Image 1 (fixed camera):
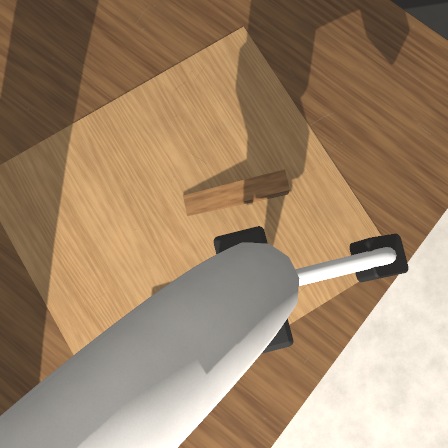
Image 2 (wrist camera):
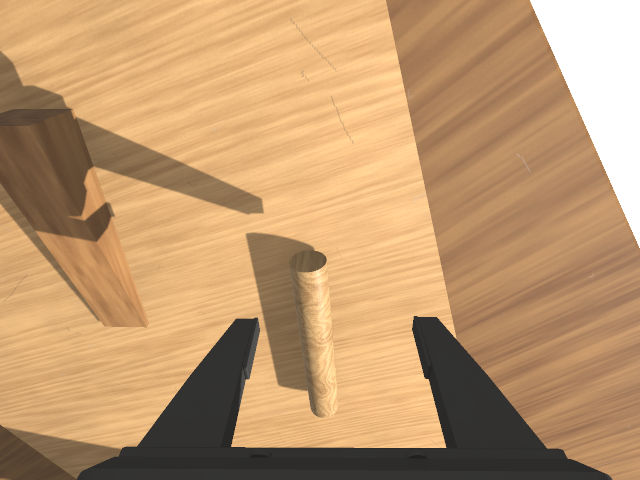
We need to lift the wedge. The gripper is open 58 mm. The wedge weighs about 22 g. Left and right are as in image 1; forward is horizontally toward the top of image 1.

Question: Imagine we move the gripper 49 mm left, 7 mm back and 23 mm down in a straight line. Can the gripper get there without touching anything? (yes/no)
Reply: yes
